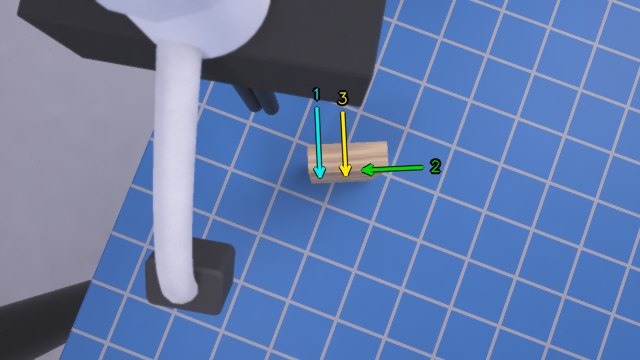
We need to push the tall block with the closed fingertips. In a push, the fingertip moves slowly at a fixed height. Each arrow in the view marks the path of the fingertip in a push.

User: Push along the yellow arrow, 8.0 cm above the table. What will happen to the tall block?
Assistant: It starts to tip over.
